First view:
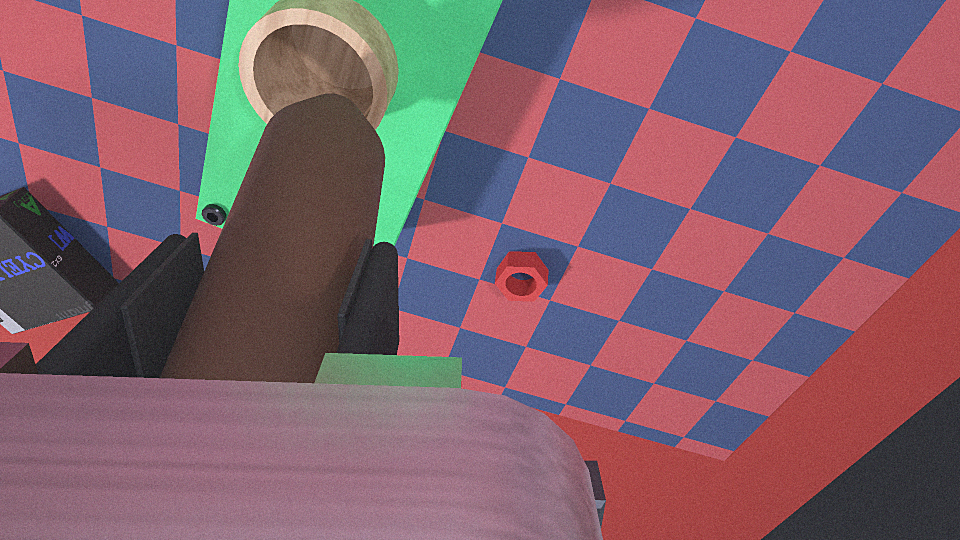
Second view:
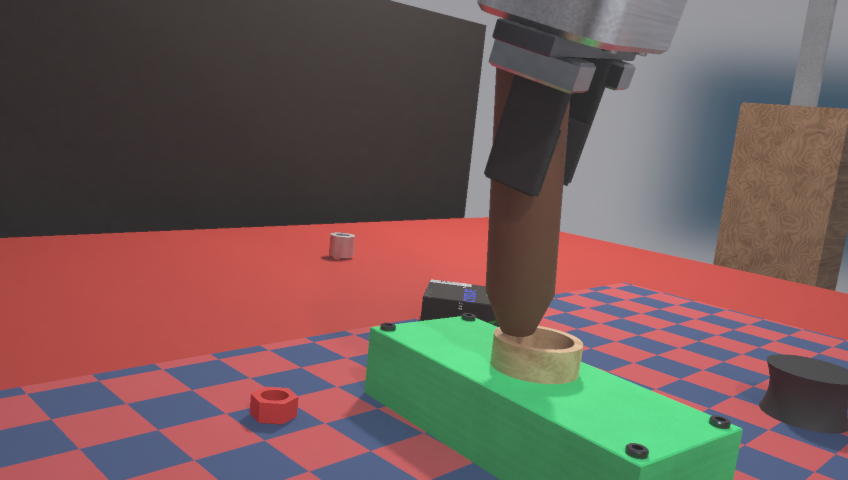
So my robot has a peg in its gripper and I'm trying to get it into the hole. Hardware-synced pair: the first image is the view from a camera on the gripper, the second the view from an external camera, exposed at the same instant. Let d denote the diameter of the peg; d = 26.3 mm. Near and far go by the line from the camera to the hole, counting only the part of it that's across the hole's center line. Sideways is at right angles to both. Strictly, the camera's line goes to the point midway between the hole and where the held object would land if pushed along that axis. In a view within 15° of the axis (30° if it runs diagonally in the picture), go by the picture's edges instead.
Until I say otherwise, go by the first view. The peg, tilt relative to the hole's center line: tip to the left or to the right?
left
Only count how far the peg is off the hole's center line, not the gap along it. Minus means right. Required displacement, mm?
8 mm
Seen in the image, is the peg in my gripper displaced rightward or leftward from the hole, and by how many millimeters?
Rightward, 8 mm
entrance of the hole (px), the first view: (313, 84)
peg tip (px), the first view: (333, 119)
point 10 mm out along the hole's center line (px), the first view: (299, 105)
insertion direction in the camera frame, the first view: [0.11, -0.65, 0.75]
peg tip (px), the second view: (517, 329)
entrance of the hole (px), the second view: (538, 337)
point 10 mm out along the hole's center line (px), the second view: (541, 312)
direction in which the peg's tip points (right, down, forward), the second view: [-0.02, 0.96, 0.28]
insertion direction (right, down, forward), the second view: [-0.10, 0.98, 0.17]
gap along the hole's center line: 2 mm
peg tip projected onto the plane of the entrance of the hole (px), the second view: (516, 335)
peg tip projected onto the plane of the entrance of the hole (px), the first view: (336, 114)
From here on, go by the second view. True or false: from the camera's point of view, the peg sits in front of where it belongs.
True
